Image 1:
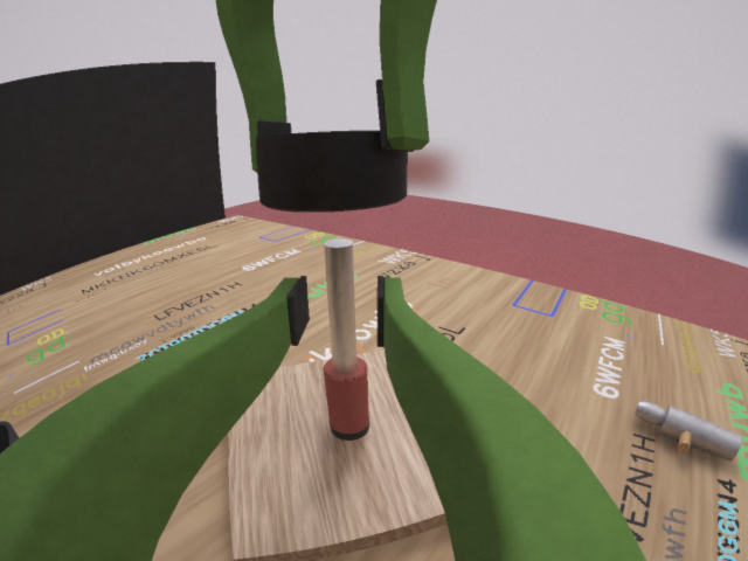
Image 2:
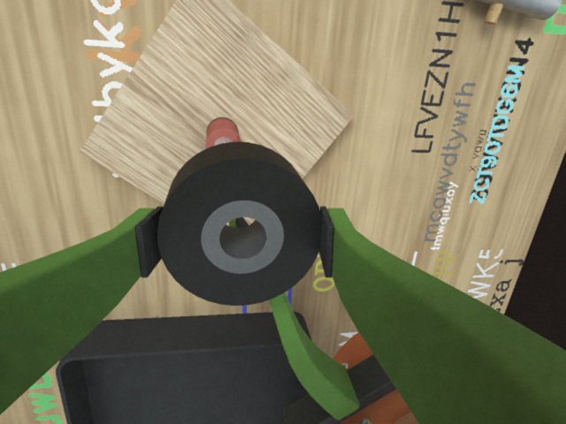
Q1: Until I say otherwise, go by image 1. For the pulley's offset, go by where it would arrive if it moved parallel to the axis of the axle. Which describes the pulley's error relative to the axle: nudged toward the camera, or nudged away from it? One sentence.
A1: It's nudged toward the camera.

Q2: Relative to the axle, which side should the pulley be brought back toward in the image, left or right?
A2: Right
